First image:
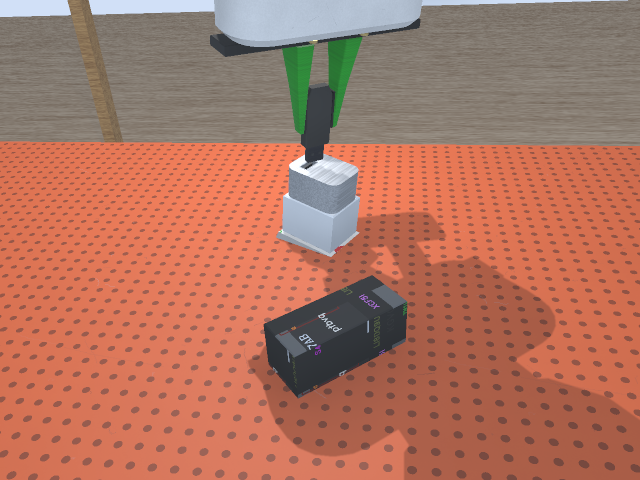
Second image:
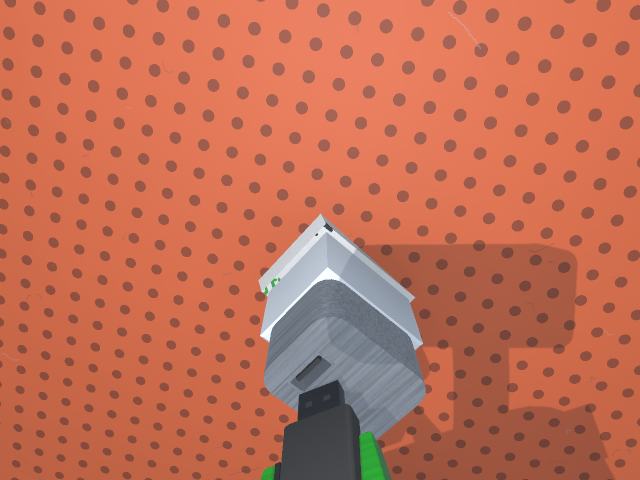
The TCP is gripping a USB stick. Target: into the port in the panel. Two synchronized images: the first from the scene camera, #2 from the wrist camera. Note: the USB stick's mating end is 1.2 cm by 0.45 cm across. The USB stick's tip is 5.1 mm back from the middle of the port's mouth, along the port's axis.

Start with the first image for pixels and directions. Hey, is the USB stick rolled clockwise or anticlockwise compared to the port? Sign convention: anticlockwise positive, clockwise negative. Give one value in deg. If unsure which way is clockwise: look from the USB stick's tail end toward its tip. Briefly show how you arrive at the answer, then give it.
Across its tip, its midline runs from (306, 161) to (321, 157)
Matched to the port, that would run from (308, 163) to (319, 156)
So it's rolled about 23° clockwise
Answer: -23

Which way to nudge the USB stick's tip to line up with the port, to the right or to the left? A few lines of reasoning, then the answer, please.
Tip at (313, 159), port at (308, 164)
Gap along the axis ≈ 5.1 mm
Pushed straight in, it lands at (313, 166)
Its miss has a component of 4.9 px to the right
Scale that way ≈ 1.47 px/mm
Offset = 4.9 / 1.47 = 3.3 mm
Answer: Left

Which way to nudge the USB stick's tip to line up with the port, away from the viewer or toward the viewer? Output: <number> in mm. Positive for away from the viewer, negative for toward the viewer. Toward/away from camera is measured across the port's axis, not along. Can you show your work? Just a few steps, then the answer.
The first image: tip at (313, 159), port at (308, 164)
The second image: tip at (321, 392), port at (310, 373)
Let g be the gap along the axis, d the offset away from the first image's camera, and s the offset to the right in the first image
s ≈ 3.3 mm
In the first image it looks 3.3 mm out along the axis: 0.87 g + 0.49 d = 3.3
In the second image it looks 5.1 mm out along the axis: 0.61 g - 0.79 d + 0.07 s = 5.1
Solving: g = 5.1 mm, d = -2.3 mm
Answer: 2.3
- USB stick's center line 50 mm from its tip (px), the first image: (318, 88)
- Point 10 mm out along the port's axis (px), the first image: (309, 151)
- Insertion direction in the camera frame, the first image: [-0.05, 0.79, 0.61]
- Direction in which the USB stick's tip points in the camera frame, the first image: [-0.05, 0.79, 0.61]
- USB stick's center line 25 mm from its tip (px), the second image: (321, 464)
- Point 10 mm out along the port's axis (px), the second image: (310, 397)
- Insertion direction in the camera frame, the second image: [0.00, -0.39, 0.92]
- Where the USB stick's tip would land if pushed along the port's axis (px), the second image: (321, 380)
